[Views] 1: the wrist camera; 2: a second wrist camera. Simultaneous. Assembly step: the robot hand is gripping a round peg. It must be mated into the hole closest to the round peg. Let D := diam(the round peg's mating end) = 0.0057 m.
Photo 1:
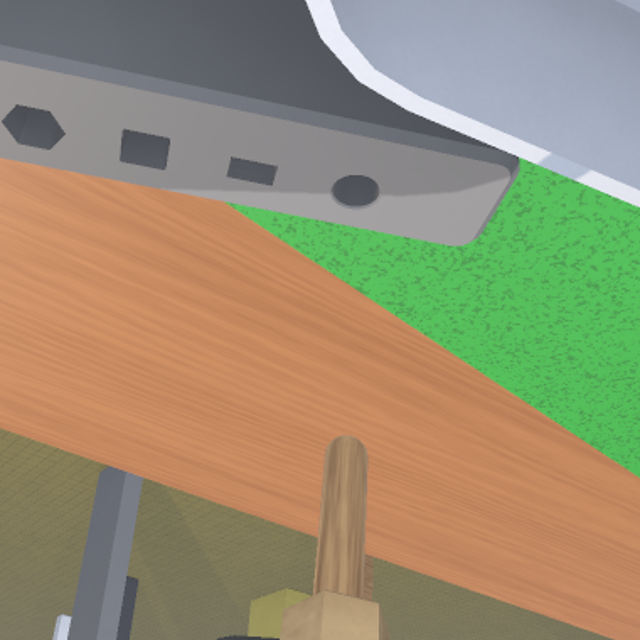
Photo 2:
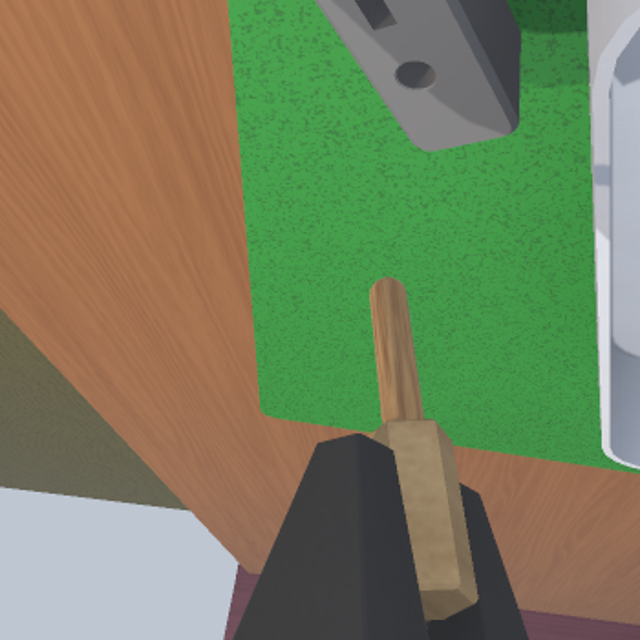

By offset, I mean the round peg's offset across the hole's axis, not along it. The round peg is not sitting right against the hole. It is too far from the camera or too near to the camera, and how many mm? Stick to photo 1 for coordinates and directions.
Too far from the camera, by 1.1 mm.

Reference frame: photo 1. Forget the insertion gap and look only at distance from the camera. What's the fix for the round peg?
Move it toward the camera.

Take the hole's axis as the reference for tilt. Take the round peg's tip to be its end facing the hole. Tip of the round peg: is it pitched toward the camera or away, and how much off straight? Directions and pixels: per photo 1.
Away, 15.8°

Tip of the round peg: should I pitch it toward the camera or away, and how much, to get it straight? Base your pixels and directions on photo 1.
Toward, 15.8°
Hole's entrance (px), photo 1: (356, 192)
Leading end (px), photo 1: (347, 441)
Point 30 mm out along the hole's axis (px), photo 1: (349, 354)
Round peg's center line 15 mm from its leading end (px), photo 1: (341, 532)
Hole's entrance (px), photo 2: (415, 76)
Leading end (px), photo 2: (386, 281)
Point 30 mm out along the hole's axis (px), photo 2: (399, 210)
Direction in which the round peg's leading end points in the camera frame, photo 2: [-0.07, -0.70, 0.71]
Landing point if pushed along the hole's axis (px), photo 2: (411, 79)
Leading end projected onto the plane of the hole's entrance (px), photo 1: (356, 197)

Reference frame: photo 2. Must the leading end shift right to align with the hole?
Yes

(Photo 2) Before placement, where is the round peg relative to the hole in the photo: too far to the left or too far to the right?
It's too far to the left.

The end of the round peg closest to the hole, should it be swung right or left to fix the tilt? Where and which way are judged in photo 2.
It should be swung right.

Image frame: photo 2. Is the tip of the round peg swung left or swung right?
It's swung left.
